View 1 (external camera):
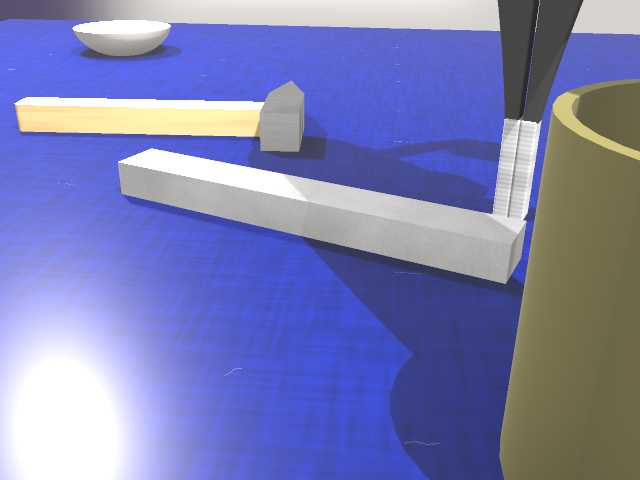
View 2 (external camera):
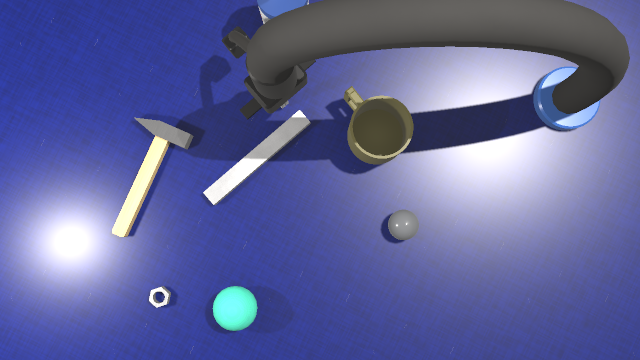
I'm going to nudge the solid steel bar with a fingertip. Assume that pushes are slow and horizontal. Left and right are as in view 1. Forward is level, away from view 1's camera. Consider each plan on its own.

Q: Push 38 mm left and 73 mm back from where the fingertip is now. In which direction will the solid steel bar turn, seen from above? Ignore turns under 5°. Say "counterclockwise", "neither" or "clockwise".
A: clockwise

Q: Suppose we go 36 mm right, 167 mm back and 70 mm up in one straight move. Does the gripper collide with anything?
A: Yes

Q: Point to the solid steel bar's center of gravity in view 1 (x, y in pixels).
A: (301, 205)

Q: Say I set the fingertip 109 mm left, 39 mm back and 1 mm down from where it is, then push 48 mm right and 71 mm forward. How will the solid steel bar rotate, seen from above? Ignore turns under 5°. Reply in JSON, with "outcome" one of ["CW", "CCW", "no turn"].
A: {"outcome": "CCW"}

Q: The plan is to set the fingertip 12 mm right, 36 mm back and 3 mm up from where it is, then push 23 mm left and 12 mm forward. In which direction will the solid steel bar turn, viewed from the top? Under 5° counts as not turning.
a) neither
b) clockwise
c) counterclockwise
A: a

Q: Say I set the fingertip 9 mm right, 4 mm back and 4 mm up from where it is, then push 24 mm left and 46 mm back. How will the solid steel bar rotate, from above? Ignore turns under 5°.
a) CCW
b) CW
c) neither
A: b

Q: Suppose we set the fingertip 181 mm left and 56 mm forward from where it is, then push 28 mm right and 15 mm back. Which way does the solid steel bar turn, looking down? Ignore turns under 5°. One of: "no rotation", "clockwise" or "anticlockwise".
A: no rotation

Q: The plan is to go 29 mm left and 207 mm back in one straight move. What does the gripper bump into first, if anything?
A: The solid steel bar
